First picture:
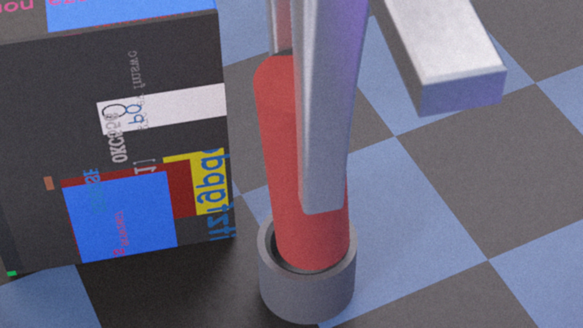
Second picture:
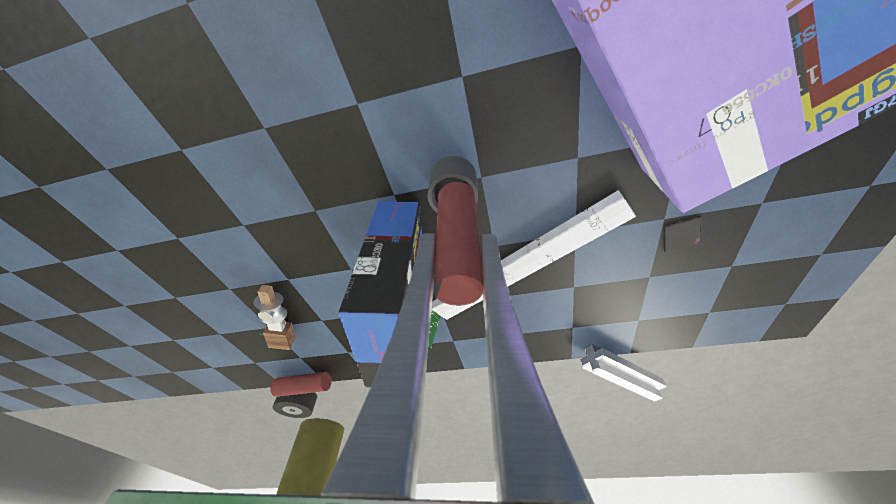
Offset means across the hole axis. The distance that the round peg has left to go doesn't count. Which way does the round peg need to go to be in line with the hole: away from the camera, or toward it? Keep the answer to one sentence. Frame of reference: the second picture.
It needs to go away from the camera.
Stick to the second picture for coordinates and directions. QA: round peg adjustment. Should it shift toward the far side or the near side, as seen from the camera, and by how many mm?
Far side, 1.0 mm
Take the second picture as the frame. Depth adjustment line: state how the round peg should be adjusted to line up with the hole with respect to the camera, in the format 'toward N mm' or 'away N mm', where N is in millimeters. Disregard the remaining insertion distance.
away 1.0 mm
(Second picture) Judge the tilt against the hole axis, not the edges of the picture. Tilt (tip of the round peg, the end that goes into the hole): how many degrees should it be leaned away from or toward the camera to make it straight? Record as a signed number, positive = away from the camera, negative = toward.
4°
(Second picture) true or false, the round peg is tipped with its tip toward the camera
true
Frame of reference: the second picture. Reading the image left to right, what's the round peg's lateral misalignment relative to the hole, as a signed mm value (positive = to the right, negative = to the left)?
+1.8 mm
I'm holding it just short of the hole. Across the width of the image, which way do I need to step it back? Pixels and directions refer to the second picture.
To the left.
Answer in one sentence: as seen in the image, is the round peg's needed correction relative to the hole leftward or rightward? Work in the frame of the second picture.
Its needed correction is leftward.
